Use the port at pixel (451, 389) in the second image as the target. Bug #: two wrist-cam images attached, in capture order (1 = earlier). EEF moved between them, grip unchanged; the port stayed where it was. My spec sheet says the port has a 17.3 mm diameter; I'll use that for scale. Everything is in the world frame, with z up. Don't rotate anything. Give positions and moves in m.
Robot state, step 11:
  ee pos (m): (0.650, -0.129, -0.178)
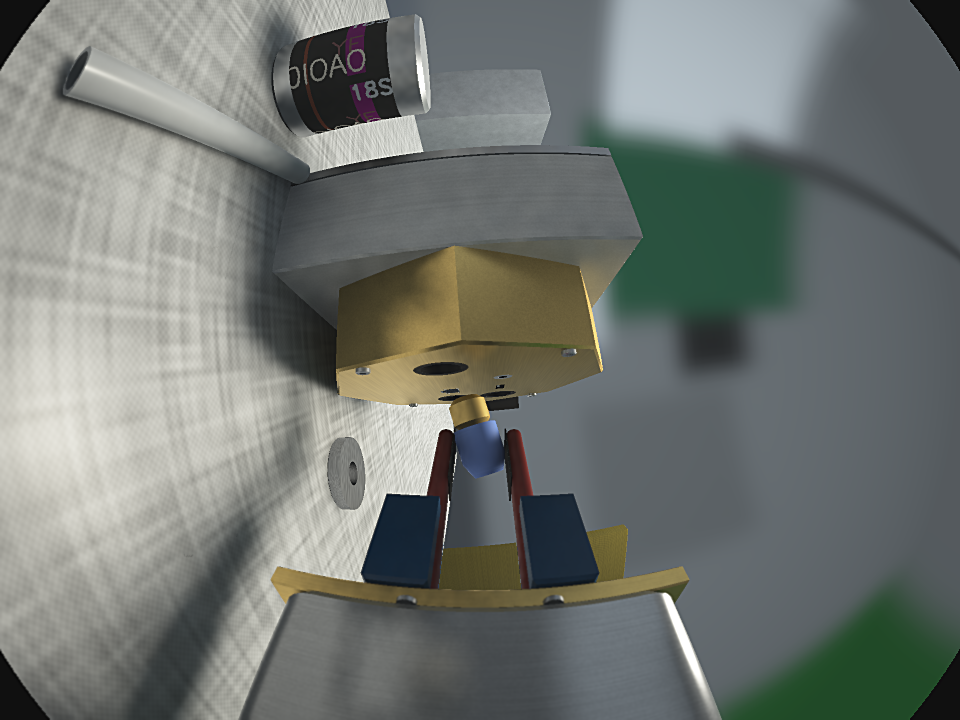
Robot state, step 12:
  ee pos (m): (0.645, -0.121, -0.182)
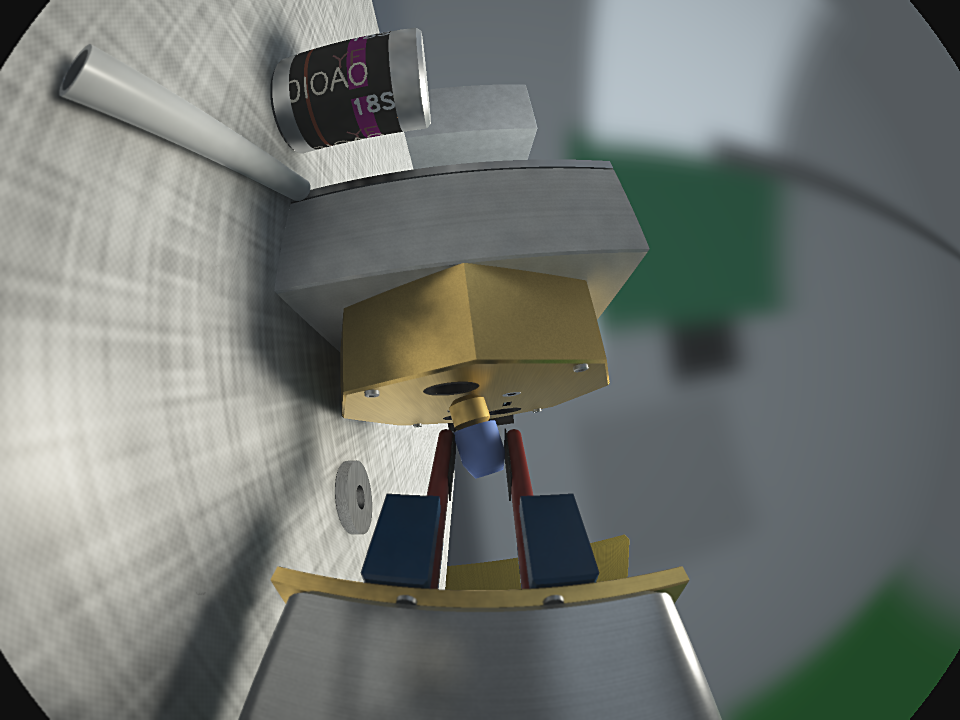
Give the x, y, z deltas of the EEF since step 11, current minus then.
(-0.005, 0.008, -0.004)
